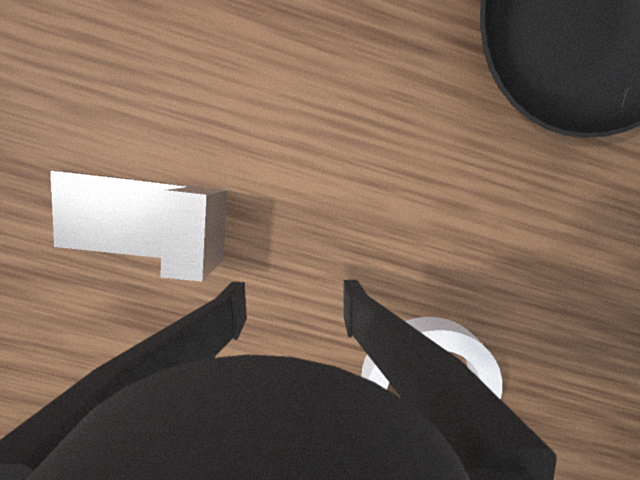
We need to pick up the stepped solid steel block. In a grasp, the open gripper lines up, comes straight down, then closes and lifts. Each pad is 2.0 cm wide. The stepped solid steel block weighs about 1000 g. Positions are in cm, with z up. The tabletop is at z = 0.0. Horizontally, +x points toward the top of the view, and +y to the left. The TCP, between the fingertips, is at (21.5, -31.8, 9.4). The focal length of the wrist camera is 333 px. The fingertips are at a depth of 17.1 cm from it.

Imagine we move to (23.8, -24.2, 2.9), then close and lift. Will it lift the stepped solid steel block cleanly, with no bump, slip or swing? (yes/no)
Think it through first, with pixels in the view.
Open fingertips: (151, 233) and (225, 232)
Their height above the table: 2.9 cm
Way in: clear.
The fingers overlap it by 2.3 cm from their tips.
Width at the pads: 2.8 cm
Once gripped, the pads press on it about 5° from head-on.
Weight: about 1000 g
Center of mass: (163, 223), 2.8 cm horizontally from the middle of where it's gripped
The pads can hold that.
Answer: yes
